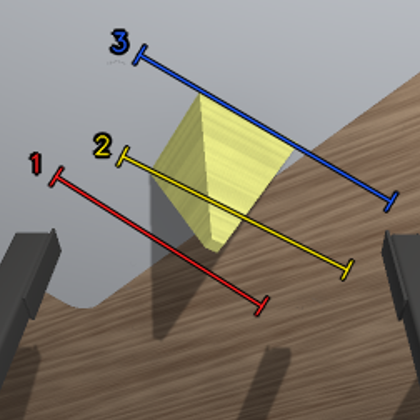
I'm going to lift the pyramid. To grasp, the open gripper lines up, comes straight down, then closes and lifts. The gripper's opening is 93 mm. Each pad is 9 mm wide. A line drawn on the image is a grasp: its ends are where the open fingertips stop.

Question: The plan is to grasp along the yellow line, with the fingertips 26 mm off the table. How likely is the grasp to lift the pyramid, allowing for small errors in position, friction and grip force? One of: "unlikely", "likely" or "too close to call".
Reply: likely
